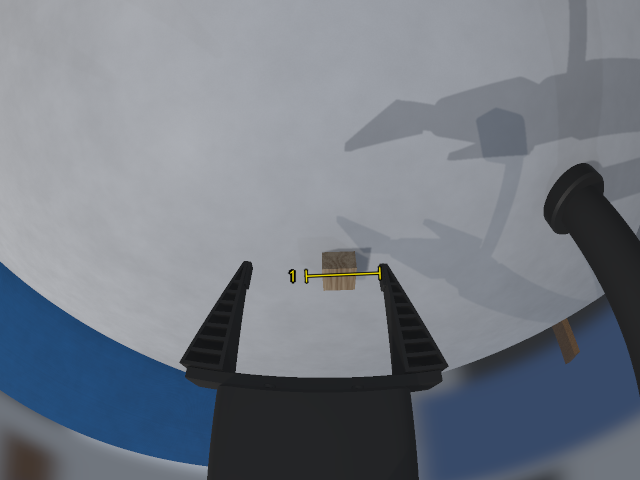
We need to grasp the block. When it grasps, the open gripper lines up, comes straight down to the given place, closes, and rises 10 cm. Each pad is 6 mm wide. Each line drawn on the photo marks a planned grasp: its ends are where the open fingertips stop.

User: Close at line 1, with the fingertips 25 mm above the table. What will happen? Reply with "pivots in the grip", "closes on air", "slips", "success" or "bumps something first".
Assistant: closes on air
